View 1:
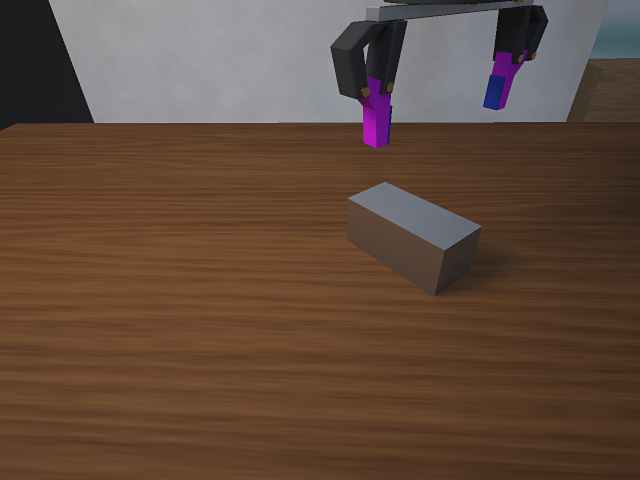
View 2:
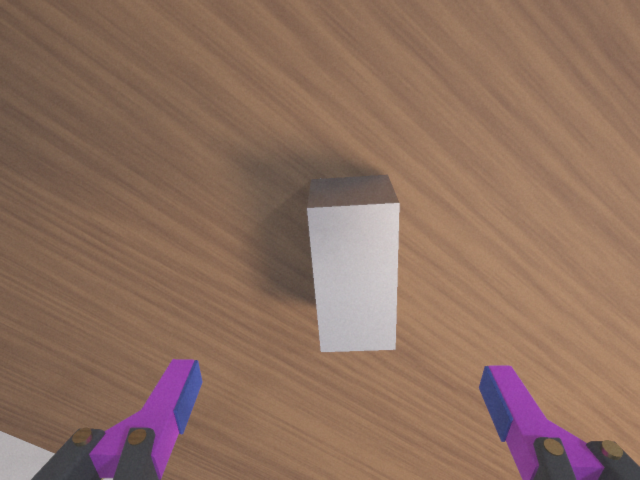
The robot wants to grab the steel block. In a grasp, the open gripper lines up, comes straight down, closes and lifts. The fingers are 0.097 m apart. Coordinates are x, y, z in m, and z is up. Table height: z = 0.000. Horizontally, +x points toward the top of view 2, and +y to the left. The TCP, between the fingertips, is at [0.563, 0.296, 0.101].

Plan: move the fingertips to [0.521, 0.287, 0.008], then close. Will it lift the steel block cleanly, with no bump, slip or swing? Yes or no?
No

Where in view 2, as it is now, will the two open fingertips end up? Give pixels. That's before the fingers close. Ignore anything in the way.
[271, 304] and [430, 306]
